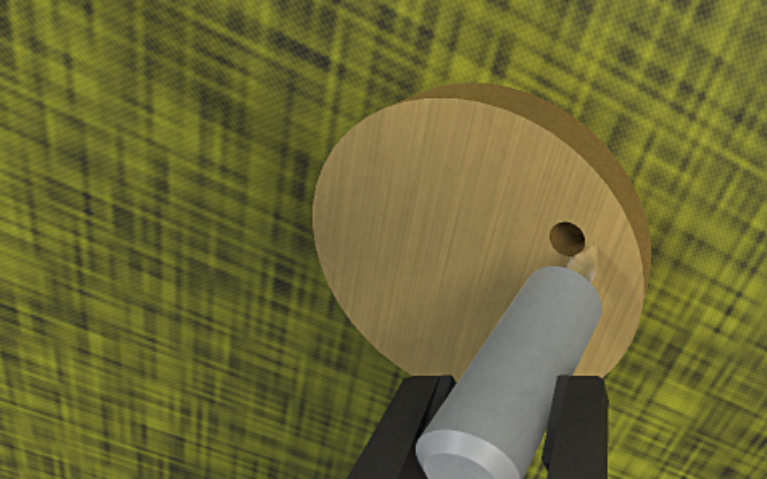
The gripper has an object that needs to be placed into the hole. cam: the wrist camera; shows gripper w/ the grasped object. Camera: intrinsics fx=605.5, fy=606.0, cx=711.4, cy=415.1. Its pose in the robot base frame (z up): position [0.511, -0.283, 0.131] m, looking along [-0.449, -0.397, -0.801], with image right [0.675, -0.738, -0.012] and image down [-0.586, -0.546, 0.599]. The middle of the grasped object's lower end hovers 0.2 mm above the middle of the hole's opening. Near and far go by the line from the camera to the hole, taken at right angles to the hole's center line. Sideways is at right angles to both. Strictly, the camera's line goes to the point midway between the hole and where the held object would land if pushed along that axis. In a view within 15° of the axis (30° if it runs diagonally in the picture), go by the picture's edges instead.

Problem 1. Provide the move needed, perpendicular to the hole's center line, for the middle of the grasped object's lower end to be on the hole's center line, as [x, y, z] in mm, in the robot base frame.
[-2.6, 4.7, 0.0]

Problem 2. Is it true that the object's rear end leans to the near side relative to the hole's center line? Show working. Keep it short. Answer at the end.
If it were straight, the object would be seen about 24° from end-on
It's seen about 35° from end-on
Its rear end leans 35 - 24 = 11° to the far side, so its tip points to the near side
Answer: No

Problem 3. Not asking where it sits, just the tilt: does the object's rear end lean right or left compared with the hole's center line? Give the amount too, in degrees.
Left, 3 degrees

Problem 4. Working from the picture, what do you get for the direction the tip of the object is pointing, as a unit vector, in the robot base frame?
[0.20, -0.01, -0.98]

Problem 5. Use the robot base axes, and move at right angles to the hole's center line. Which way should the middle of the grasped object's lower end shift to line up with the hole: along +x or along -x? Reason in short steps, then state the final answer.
Move right ≈ -5.1 mm, along [0.19, -0.98, 0.00]
Move to the far side ≈ 1.7 mm, along [-0.98, -0.19, 0.00]
x: -5.1 × 0.19 + 1.7 × -0.98 = -2.6 mm
Answer: -x

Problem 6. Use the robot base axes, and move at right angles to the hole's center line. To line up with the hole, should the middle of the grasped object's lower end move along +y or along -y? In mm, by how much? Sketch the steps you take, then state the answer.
Move right ≈ -5.1 mm, along [0.19, -0.98, 0.00]
Move to the far side ≈ 1.7 mm, along [-0.98, -0.19, 0.00]
y: -5.1 × -0.98 + 1.7 × -0.19 = 4.7 mm
Answer: +y, 4.7 mm

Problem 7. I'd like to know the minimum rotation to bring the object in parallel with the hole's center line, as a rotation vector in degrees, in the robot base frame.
[1, 11, 0]

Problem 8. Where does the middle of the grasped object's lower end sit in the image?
[594, 246]

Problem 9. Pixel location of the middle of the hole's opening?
[567, 239]

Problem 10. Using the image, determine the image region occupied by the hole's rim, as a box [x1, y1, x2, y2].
[549, 221, 585, 256]

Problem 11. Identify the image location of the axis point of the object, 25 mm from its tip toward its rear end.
[551, 321]

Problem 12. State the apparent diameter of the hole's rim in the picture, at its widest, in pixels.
38 px

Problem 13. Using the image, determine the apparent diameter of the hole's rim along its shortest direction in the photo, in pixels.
32 px

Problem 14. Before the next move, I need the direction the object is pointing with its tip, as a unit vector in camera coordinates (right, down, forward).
[0.15, -0.70, 0.70]

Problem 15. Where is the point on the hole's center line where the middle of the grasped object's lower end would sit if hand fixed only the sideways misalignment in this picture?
[567, 239]

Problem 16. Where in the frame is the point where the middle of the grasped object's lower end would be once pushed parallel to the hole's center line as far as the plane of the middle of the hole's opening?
[595, 245]
